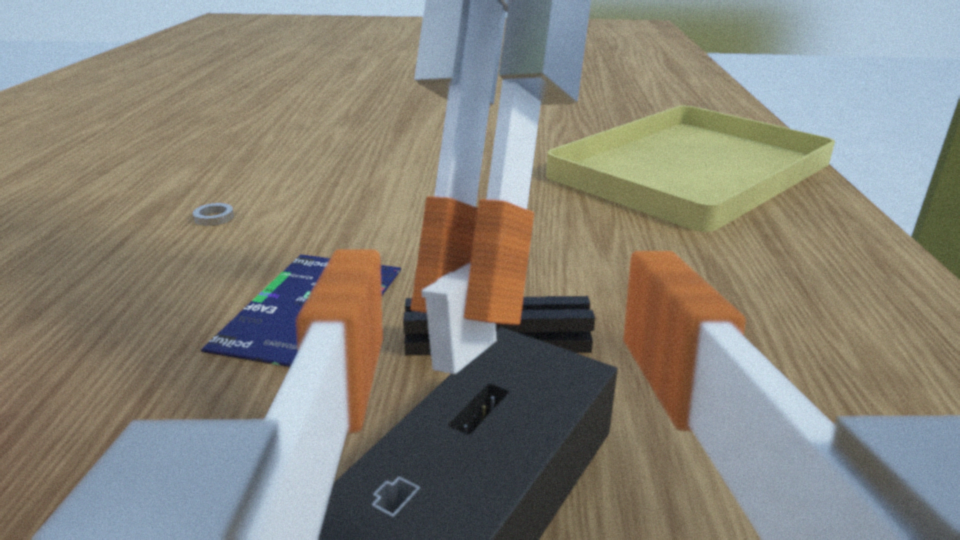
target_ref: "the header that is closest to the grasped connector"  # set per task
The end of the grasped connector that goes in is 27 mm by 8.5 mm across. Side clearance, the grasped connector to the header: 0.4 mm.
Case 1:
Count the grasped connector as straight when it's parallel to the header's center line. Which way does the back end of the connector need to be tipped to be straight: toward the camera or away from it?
The back end needs to be tipped toward the camera.

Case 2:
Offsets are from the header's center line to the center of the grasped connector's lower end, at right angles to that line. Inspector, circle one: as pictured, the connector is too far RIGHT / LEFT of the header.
Left

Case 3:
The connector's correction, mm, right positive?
4.6 mm

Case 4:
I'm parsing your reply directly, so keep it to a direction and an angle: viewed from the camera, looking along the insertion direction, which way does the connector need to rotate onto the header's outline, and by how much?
clockwise 3°

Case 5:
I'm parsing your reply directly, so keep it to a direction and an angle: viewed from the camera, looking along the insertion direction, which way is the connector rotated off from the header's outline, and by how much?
counterclockwise 3°

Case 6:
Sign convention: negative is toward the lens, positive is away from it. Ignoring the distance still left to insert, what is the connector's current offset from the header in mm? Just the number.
-8.8

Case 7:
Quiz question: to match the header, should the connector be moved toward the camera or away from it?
Away from it

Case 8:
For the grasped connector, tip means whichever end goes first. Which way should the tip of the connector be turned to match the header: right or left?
Left

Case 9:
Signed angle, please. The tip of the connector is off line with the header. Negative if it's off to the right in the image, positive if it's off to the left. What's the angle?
-4°
